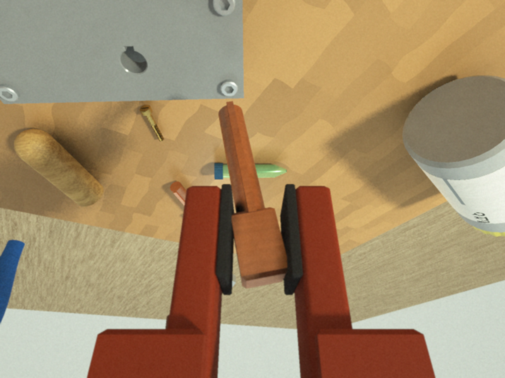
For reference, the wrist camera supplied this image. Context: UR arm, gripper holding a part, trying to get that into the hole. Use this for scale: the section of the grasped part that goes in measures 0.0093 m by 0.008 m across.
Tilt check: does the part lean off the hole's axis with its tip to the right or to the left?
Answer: left
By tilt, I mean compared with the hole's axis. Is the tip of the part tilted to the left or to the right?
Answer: The tip is tilted to the left.
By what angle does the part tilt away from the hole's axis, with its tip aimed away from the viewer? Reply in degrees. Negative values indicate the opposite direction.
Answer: -4.0
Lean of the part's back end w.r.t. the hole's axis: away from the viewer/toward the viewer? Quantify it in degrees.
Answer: away, 4.0 degrees
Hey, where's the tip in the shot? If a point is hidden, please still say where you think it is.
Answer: [230, 113]
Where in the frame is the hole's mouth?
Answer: [133, 62]
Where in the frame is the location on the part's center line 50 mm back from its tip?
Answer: [261, 262]
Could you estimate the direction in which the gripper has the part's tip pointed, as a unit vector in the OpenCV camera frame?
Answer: [-0.19, -0.86, 0.47]
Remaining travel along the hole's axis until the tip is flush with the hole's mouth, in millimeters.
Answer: 20.0 mm
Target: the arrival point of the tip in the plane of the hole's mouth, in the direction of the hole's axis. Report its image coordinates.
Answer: [229, 76]
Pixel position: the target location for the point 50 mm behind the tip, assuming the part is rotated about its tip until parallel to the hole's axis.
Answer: [232, 257]
